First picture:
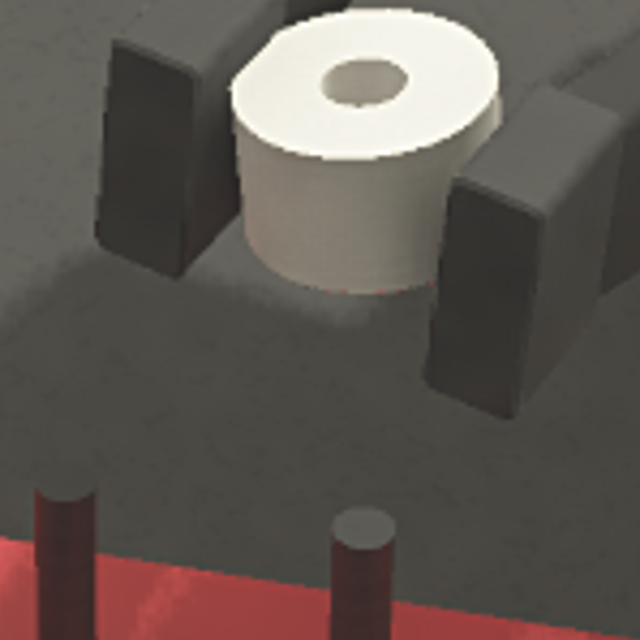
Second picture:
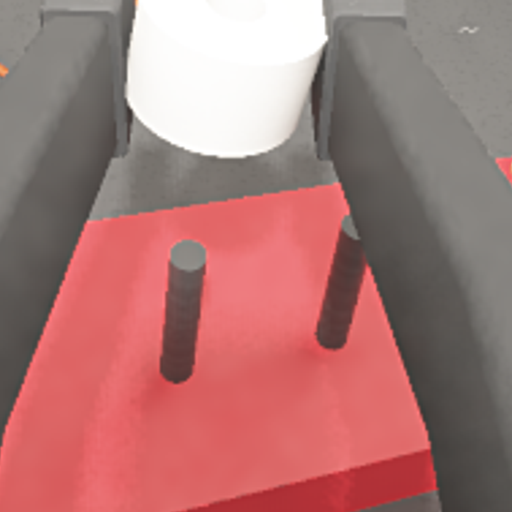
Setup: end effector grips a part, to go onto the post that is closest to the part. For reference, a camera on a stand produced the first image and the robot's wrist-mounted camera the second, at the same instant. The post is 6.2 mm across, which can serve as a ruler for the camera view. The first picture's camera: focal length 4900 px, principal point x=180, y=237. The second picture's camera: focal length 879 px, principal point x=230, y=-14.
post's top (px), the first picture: x=364, y=528
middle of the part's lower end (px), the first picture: x=376, y=218
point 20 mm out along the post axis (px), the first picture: x=369, y=368
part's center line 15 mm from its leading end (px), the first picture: x=364, y=84
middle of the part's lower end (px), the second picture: x=212, y=92
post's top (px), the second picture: x=188, y=254
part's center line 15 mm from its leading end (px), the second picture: x=236, y=3
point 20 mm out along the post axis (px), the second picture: x=197, y=165
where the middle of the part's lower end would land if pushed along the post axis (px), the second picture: x=193, y=266
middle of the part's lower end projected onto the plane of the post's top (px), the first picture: x=365, y=512
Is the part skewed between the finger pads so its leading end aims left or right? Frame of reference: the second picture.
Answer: left
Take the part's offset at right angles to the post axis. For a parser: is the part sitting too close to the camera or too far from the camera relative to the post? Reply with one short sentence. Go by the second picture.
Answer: It is too close to the camera.
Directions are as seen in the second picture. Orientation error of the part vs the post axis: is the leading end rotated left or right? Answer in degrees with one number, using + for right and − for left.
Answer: -6.5
